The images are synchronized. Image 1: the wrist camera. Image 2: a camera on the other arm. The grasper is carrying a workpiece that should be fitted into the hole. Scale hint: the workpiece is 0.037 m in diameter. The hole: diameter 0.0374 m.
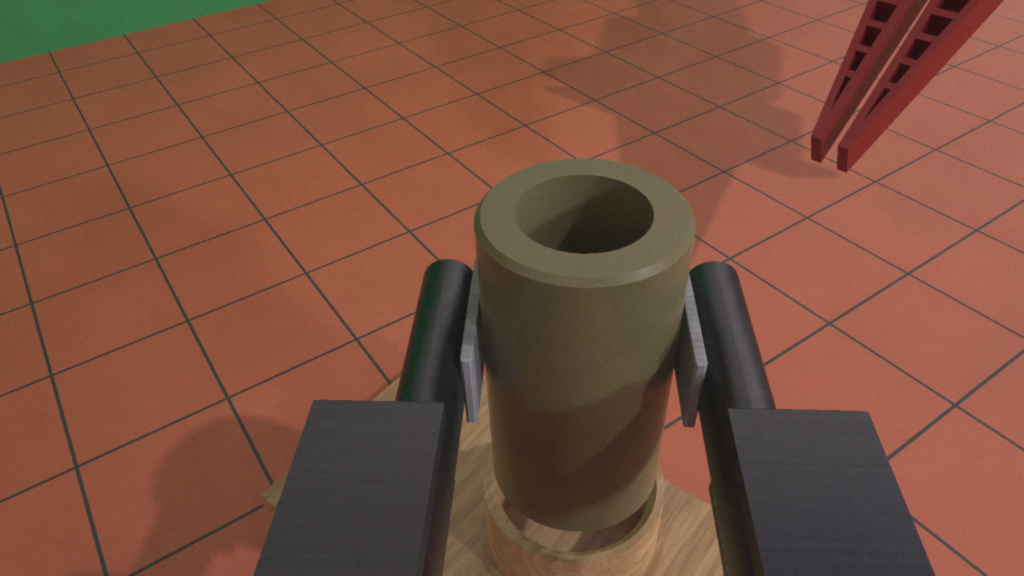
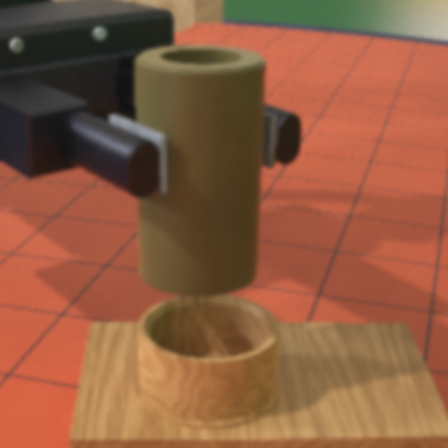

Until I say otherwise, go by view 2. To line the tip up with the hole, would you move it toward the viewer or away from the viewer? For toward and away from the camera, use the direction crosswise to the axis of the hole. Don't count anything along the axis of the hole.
toward
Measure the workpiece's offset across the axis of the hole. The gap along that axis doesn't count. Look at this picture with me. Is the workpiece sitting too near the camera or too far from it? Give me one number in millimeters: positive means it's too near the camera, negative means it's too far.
-5.1 mm
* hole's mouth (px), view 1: [573, 479]
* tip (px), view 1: [574, 458]
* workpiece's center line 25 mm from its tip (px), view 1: [577, 383]
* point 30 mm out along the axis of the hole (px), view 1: [576, 398]
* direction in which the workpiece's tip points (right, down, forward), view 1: [0.03, 0.76, 0.65]
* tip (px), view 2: [198, 270]
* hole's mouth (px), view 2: [208, 325]
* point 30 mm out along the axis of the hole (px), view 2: [210, 237]
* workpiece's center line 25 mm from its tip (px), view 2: [198, 194]
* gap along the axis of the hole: 16.8 mm
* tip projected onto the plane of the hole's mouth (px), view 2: [197, 317]
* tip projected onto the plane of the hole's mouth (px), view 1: [572, 500]
